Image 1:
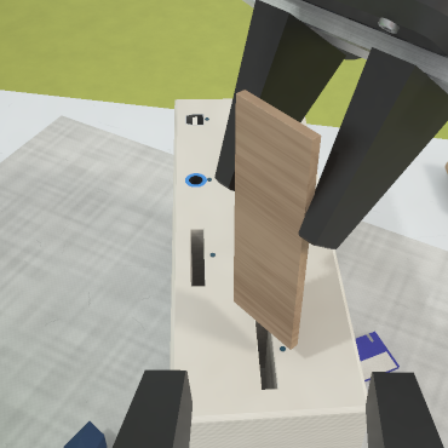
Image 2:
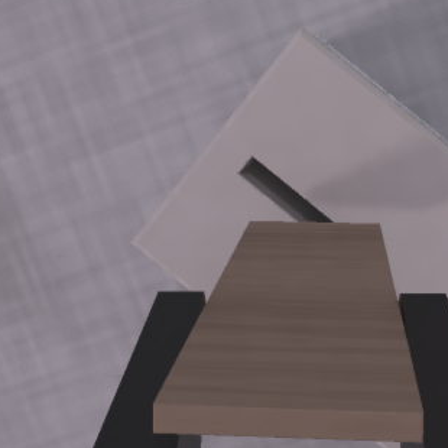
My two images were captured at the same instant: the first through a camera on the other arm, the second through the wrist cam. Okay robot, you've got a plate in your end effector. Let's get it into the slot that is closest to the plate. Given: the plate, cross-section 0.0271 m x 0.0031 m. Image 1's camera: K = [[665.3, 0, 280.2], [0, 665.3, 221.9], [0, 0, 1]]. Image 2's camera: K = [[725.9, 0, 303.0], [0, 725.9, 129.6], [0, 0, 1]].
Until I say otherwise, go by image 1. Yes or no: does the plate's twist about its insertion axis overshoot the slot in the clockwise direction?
No
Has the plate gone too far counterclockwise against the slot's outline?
Yes
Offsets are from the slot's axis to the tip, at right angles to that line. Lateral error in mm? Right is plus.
-1.0 mm
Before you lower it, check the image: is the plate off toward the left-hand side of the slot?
Yes
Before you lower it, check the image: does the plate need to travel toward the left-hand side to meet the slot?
No
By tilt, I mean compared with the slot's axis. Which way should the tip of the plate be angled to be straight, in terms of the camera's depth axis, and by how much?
Away from the camera, 2°
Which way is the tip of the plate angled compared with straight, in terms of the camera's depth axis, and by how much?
Toward the camera, 2°
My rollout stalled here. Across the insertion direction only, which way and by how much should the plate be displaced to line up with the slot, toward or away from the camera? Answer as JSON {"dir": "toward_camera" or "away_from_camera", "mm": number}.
{"dir": "toward_camera", "mm": 5.4}
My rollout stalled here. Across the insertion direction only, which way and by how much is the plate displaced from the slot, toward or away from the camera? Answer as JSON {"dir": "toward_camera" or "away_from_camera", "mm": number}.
{"dir": "away_from_camera", "mm": 5.4}
